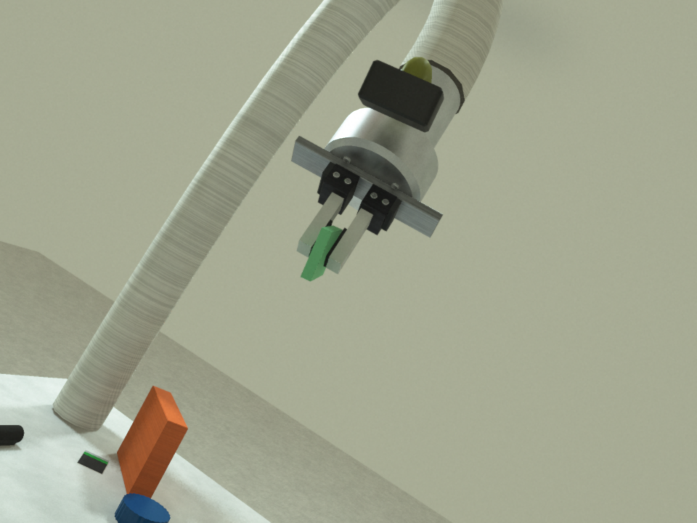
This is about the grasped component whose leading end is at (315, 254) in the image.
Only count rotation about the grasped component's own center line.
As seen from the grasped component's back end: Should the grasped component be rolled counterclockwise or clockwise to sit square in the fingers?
Counterclockwise
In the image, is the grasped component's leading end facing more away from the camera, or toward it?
Toward
